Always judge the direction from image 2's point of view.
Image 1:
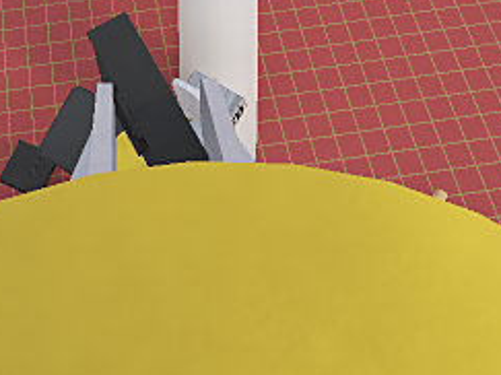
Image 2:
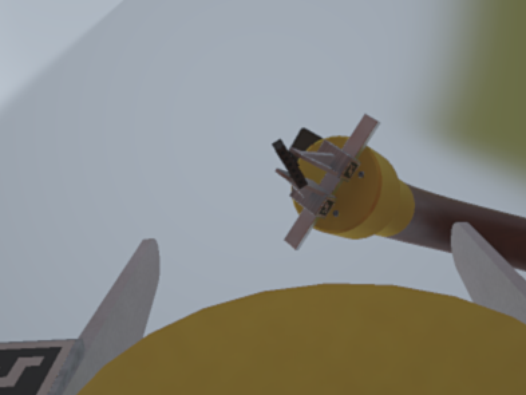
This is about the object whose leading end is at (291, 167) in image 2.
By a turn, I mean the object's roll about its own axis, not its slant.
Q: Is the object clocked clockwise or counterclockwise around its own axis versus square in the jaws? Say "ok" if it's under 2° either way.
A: clockwise
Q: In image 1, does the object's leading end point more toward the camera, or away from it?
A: away
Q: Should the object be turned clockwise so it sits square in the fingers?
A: no
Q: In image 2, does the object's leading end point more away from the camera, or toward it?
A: toward
